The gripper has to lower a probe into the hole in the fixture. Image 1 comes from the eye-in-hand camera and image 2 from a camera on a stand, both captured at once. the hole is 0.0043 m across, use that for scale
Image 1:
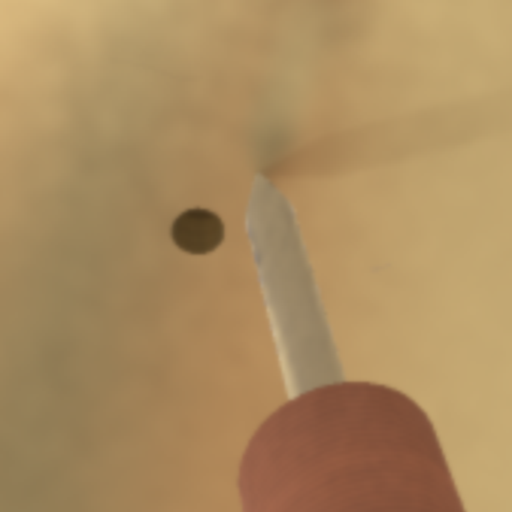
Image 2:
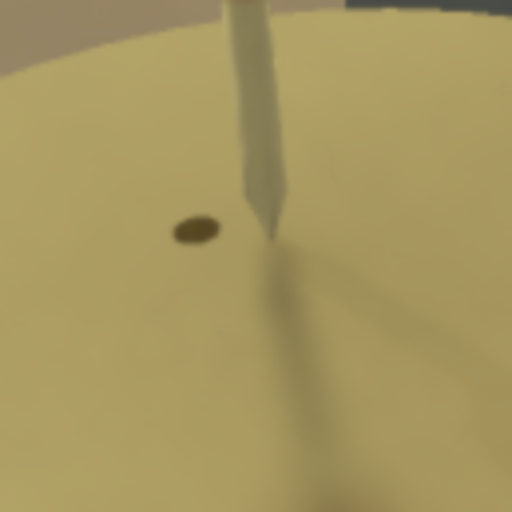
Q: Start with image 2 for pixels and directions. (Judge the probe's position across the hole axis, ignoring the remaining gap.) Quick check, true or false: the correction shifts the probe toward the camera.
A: False
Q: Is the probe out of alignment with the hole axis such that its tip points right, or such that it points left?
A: left
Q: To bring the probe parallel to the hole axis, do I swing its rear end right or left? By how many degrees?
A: 2° left
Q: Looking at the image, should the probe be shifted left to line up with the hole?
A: Yes
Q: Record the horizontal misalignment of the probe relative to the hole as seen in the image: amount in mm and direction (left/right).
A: 6.2 mm right
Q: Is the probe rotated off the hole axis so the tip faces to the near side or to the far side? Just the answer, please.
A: far side
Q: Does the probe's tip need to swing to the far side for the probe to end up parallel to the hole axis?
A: no
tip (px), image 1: [258, 175]
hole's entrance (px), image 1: [197, 231]
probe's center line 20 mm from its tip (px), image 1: [304, 340]
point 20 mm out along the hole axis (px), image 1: [182, 406]
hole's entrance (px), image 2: [196, 230]
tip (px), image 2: [271, 237]
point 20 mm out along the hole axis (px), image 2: [159, 36]
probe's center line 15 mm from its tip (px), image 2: [256, 107]
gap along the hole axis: 0.0002 m
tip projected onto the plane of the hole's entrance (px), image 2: [271, 239]
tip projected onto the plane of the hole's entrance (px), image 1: [258, 174]
